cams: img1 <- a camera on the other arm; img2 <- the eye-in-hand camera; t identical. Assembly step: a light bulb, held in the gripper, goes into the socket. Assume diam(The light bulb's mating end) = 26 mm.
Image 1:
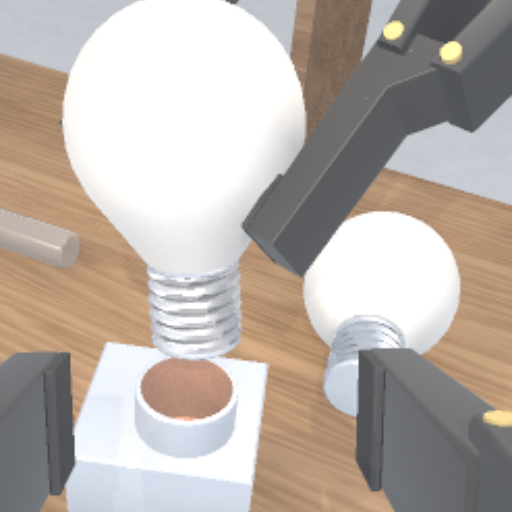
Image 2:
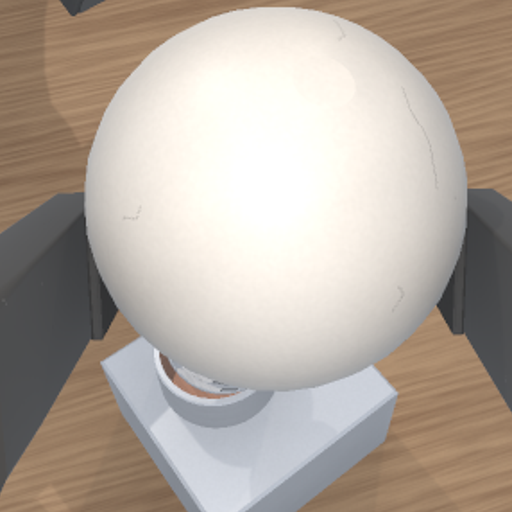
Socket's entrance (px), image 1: x=186, y=387
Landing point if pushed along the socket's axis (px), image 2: x=224, y=366
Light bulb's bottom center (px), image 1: x=197, y=339
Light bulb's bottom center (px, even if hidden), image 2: x=220, y=339
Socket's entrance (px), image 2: x=215, y=344
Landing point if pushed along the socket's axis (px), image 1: x=195, y=374
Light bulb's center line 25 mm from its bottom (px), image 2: x=240, y=292
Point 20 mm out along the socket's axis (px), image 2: x=209, y=303
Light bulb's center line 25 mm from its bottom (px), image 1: x=192, y=257
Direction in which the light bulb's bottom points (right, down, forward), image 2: [-0.23, 0.51, 0.83]
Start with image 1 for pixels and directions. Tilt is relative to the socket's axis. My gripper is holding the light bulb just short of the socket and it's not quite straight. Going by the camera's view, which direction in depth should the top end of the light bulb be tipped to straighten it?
Toward the camera
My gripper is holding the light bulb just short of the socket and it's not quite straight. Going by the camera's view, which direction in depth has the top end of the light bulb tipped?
Away from the camera
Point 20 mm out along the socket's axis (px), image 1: x=189, y=334
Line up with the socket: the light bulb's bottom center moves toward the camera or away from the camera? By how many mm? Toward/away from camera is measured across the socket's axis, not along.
Toward, 6 mm
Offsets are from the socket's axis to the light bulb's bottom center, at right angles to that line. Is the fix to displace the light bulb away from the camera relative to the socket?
No
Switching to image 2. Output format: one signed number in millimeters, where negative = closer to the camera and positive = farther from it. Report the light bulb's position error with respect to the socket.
-6
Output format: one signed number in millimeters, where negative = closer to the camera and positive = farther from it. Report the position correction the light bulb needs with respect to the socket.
6
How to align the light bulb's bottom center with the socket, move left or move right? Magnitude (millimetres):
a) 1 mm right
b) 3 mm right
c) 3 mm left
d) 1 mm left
d
